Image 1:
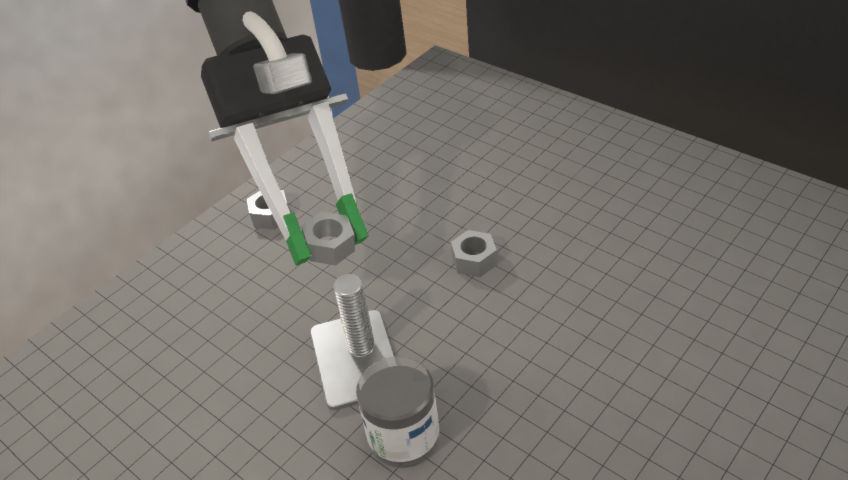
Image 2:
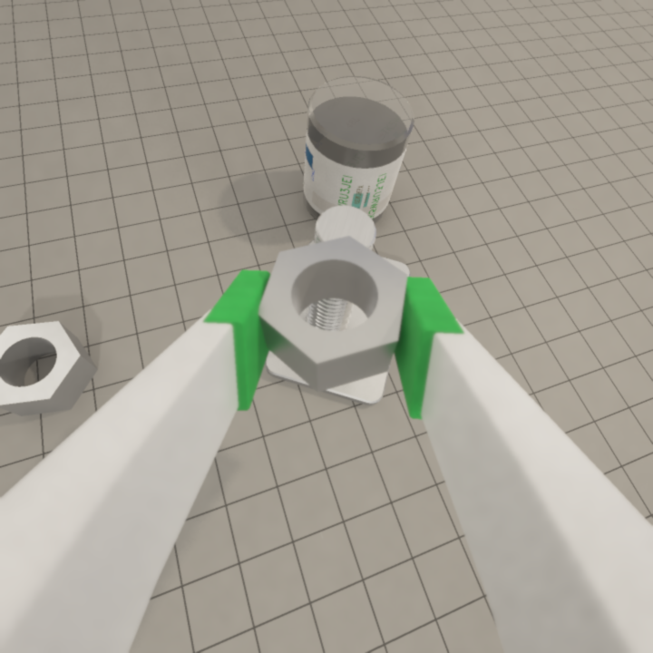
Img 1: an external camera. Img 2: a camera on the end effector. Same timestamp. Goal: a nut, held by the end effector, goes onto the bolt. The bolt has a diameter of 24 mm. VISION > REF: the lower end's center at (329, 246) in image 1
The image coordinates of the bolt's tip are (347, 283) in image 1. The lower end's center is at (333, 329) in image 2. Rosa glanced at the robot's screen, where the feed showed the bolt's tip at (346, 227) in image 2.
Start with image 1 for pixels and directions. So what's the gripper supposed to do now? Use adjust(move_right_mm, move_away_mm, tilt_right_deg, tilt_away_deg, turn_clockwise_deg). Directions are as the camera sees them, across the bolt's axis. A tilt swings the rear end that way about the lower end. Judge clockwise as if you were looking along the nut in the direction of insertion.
adjust(8.0, -43.6, -6, 3, 0)
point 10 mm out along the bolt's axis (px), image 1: (345, 275)
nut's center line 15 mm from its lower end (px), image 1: (328, 234)
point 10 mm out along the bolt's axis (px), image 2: (350, 209)
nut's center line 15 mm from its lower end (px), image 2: (334, 304)
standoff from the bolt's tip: 2.8 mm
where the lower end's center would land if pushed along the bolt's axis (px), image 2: (332, 333)
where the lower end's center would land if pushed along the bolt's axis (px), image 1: (329, 249)
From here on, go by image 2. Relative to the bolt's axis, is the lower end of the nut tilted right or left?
right
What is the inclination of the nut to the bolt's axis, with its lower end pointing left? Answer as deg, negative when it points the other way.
-6
